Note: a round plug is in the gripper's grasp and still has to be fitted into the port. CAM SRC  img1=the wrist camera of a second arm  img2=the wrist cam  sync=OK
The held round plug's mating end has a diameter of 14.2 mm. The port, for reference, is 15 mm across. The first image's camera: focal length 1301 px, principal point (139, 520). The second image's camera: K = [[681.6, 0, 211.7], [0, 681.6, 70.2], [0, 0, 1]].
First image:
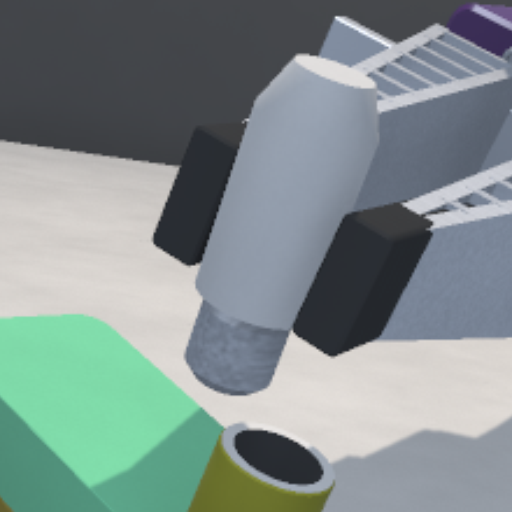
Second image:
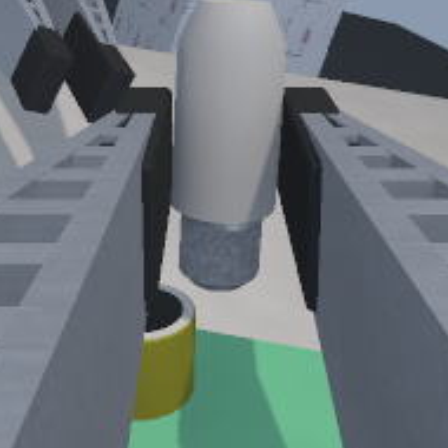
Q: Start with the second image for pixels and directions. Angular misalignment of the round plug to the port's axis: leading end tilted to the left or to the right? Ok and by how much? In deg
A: Left, 2°
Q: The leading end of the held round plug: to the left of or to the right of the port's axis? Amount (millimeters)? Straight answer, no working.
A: Right, 13.5 mm
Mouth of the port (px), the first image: (278, 456)
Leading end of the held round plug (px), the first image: (223, 379)
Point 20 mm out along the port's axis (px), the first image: (328, 346)
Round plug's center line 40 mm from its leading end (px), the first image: (312, 134)
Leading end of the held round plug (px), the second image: (217, 277)
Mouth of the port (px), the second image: (141, 309)
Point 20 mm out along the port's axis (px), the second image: (141, 203)
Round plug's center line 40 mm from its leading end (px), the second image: (231, 55)
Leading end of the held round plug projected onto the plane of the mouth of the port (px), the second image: (217, 310)
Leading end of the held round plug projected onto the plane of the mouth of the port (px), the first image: (209, 412)
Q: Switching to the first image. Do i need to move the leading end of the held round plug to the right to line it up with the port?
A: Yes
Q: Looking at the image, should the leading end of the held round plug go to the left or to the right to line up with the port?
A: Right
